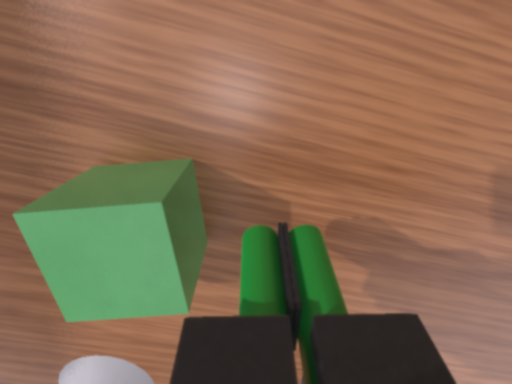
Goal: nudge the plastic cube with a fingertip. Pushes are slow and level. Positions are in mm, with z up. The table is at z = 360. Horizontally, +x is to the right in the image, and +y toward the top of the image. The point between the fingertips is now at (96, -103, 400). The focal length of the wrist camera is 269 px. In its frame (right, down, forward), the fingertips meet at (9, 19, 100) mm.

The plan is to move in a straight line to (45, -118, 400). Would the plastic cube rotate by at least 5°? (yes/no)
yes
